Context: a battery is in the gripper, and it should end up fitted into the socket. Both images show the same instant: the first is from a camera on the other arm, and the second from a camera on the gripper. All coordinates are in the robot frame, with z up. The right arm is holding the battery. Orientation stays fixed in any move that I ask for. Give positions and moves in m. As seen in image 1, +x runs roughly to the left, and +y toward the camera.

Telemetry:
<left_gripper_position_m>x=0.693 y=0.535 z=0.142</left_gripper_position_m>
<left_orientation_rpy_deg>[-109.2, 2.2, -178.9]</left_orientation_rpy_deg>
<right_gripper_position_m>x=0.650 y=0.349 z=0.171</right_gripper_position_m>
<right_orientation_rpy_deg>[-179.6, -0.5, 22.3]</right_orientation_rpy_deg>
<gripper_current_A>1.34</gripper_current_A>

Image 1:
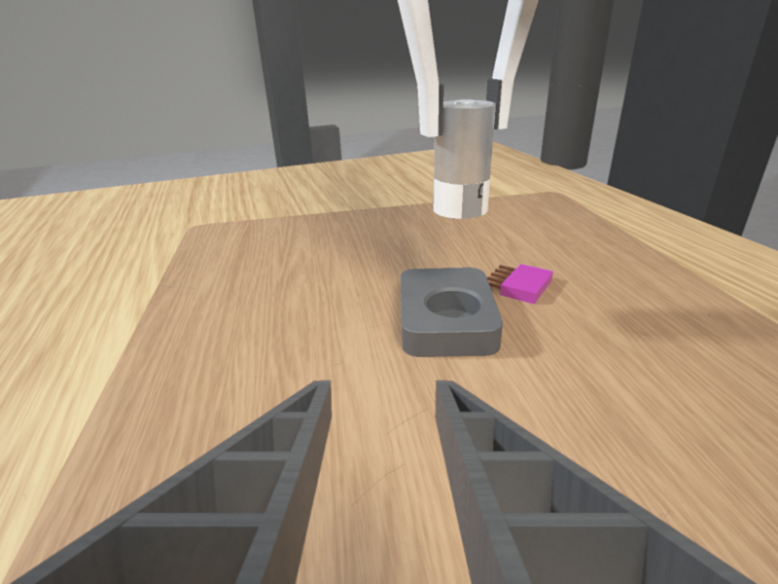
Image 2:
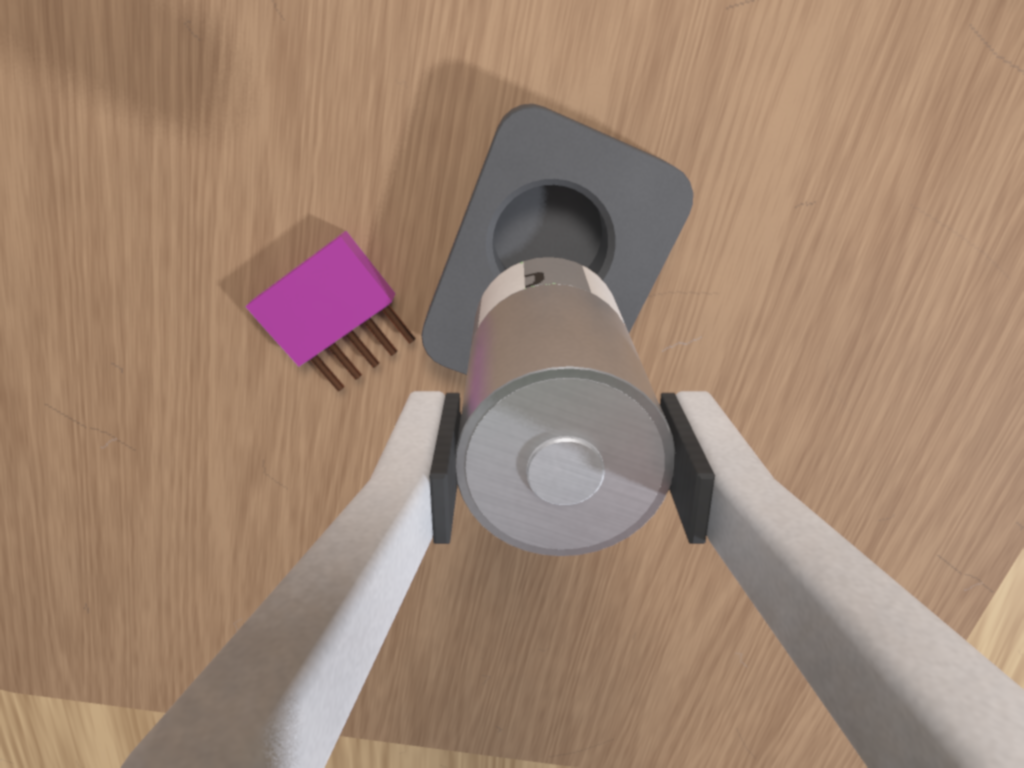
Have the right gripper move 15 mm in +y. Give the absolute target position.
x=0.650 y=0.364 z=0.171
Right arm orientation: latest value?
[-179.6, -0.5, 22.3]
